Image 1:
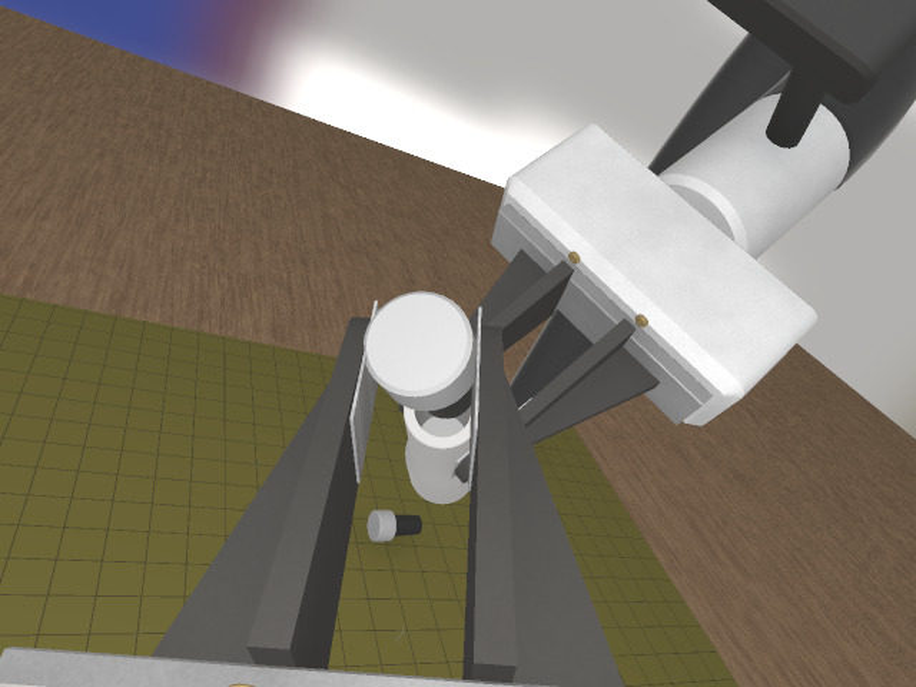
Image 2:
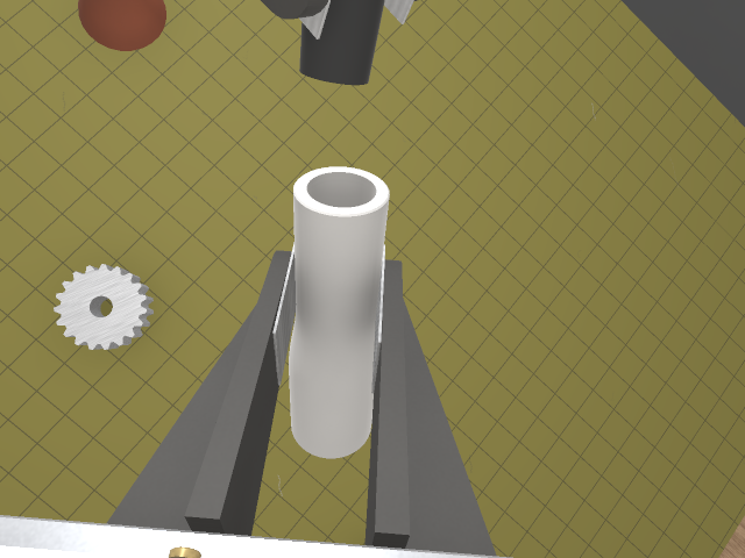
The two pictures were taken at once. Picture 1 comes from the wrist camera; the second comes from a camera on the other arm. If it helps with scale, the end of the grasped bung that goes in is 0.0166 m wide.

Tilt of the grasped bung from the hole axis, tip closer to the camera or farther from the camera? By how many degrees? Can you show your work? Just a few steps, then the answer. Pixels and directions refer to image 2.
Tip at [334, 76]
10 mm back along its center line: [340, 25]
If it were straight, that would be at [335, 25]
The difference has a component of 1.9 px farther from the camera
At about 1.31 px/mm, that's 1.9 / 1.31 = 1.5 mm
Its rear end leans asin(1.5 / 10) = 9° that way, so its tip points closer to the camera
So: 9° closer
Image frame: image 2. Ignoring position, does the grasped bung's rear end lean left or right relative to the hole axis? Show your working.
Tip at [334, 76]
10 mm back along its center line: [340, 25]
If it were straight, that would be at [335, 25]
The difference has a component of 4.9 px right
At about 4.91 px/mm, that's 4.9 / 4.91 = 1.0 mm
Its rear end leans asin(1.0 / 10) = 6° that way, so its tip points left
So: right
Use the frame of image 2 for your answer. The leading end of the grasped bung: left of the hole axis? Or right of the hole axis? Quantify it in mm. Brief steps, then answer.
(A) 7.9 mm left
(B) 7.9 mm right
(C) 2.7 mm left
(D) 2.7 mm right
Tip at [334, 76], hole at [341, 188]
Gap along the axis ≈ 26.8 mm
Pushed straight in, it lands at [331, 185]
Its miss has a component of 10.8 px left
Scale that way ≈ 4.04 px/mm
Offset = 10.8 / 4.04 = 2.7 mm
So: C
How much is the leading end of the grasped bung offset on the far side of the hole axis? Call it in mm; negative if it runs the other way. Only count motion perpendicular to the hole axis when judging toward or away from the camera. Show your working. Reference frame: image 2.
Image 2: tip at [334, 76], hole at [341, 188]
Image 1: tip at [447, 390], hole at [442, 409]
Let g be the gap along the axis, d the offset away from image 2's camera, and s the offset to the right in image 2
s ≈ -2.7 mm
In image 2 it looks 23.8 mm out along the axis: 0.87 g + 0.5 d + 0.01 s = 23.8
In image 1 it looks 4.8 mm out along the axis: 0.28 g - 0.69 d + 0.67 s = 4.8
Solving: g = 26.7 mm, d = 1.2 mm
So: +1.2
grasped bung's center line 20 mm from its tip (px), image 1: [432, 368]
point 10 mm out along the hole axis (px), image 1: [442, 399]
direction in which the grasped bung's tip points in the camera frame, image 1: [0.16, 0.33, 0.93]
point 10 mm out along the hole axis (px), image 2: [343, 151]
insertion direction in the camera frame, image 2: [-0.07, 0.76, 0.65]
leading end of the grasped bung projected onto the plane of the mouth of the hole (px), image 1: [446, 418]
